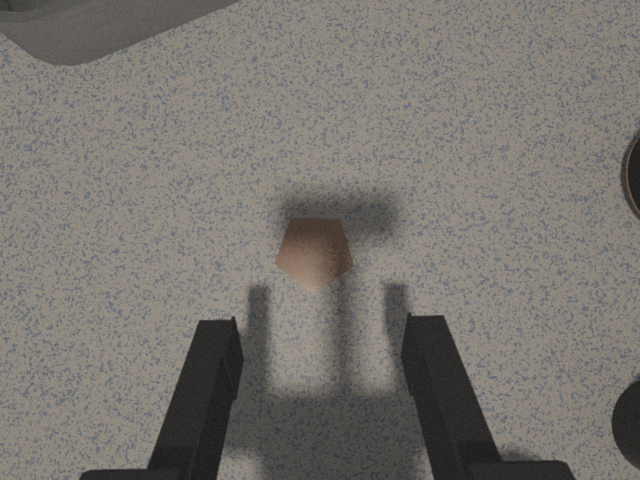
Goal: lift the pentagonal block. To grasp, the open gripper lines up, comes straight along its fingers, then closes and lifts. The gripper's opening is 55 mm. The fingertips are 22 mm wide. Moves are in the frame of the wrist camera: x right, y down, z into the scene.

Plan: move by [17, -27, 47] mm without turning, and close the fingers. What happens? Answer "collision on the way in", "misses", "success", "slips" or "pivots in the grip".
collision on the way in
